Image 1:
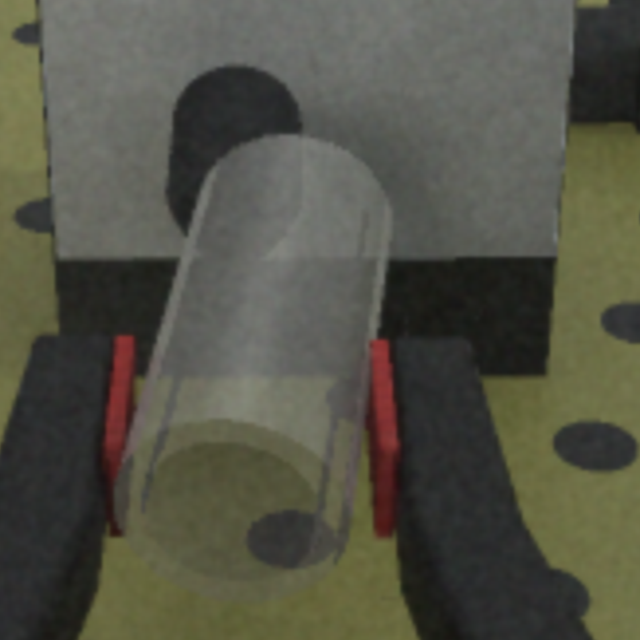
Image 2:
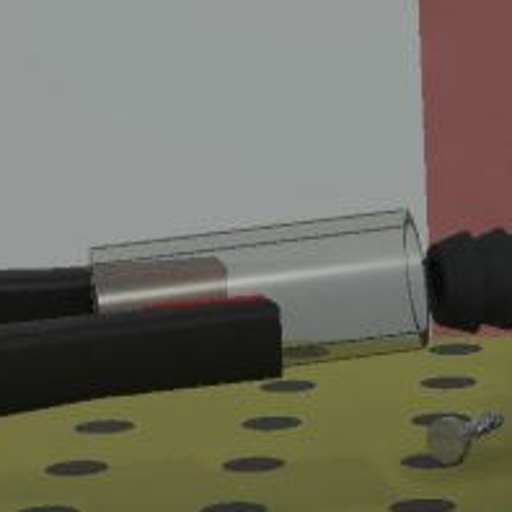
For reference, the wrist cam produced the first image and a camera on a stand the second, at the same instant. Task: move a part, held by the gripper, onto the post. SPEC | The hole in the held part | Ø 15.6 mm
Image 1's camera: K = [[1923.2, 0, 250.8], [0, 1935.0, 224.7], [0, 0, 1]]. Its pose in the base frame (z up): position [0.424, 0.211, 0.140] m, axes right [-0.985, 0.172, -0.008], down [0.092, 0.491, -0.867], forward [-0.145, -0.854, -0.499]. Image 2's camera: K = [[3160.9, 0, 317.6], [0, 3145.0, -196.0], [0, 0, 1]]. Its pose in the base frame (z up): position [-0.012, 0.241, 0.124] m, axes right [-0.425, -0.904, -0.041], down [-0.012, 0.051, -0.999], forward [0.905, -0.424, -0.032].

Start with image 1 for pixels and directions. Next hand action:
Tilt the part's tail end 7 degrees right and 4 degrees to the near side, pivoting on its leading end. Shift the part 6 mm left and 2 mm to the far side. Then push it straight on.
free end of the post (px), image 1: x=234, y=215
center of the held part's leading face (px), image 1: x=294, y=217
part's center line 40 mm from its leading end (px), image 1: x=240, y=468
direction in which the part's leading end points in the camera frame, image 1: [0.14, -0.55, 0.83]
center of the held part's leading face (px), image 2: x=416, y=278
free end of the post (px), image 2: x=435, y=285
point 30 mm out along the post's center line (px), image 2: x=235, y=303
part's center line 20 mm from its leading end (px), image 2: x=278, y=295
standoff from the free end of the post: 5 mm
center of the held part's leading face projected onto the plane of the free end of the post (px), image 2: x=447, y=275
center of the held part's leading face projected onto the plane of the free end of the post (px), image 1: x=293, y=195
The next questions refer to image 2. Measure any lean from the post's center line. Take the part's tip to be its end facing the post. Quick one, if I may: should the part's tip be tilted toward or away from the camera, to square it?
Away
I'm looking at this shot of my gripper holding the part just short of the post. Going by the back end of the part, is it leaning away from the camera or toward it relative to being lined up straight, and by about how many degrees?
Away from the camera, 8°
